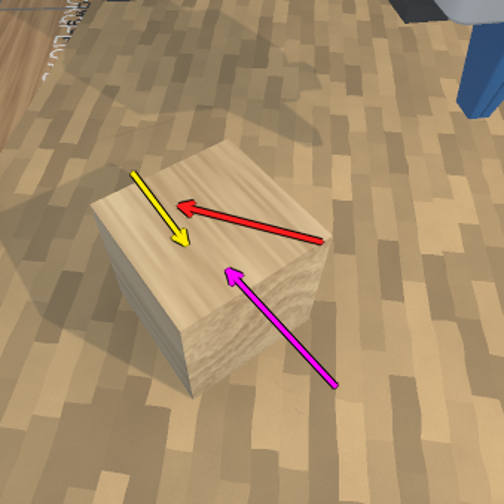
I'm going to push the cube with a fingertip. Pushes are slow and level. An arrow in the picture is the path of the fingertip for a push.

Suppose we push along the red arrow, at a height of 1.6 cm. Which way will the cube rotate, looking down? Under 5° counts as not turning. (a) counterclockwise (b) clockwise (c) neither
a
